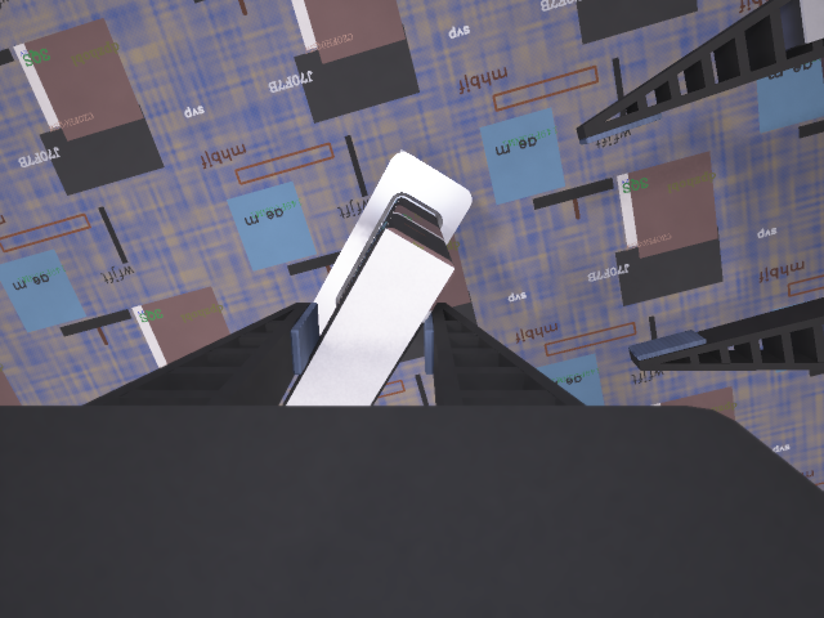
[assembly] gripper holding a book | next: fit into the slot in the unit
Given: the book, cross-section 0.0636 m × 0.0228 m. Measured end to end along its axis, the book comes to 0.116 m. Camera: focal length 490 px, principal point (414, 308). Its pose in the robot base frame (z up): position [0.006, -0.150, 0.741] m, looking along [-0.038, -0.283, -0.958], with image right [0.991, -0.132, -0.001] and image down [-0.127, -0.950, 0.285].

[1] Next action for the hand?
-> It's lined up and straight, so slide it straight in.
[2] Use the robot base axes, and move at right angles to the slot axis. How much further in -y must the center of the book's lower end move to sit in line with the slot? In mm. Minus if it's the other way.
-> 1
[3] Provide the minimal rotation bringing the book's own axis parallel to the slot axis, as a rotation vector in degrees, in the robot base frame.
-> [0, 0, 0]
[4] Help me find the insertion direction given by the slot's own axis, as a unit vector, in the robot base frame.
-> [0.00, 0.00, -1.00]
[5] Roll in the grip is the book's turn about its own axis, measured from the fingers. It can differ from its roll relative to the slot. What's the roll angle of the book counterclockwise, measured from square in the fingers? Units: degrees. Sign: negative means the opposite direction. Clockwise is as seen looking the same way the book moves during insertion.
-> -30
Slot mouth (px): (387, 262)
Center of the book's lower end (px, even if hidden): (387, 262)
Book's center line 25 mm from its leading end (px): (384, 273)
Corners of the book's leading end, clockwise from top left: (400, 196), (437, 218), (375, 323), (339, 303)
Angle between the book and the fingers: 0°
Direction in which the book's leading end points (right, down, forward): [0.00, -0.29, 0.96]
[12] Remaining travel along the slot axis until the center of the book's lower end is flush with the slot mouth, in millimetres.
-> Hard to tell from nearly end-on: probably 0 to 14 mm. A look from the side would help.
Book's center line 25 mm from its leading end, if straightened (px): (384, 272)
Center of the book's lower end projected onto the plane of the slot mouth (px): (387, 261)
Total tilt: 0°
